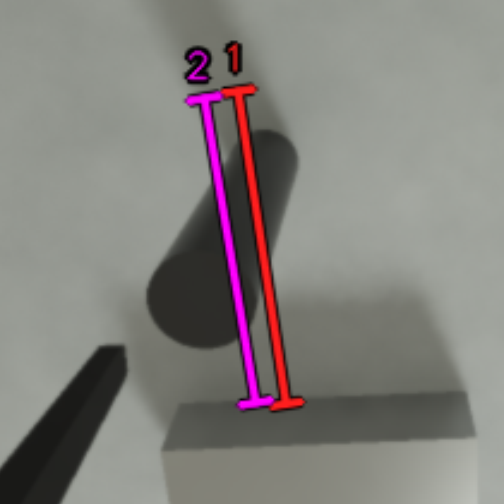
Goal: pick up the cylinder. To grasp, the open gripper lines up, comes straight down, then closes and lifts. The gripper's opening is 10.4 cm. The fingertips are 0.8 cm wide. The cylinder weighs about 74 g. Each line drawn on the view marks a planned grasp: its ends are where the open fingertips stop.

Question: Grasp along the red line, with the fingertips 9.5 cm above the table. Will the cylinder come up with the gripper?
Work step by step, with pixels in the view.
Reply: Open fingertips: (238, 91) and (286, 404)
Way in: clear.
The fingers overlap it by 1.9 cm from their tips.
They meet a corner or a slope.
That's too steep for friction to hold.
Answer: No.
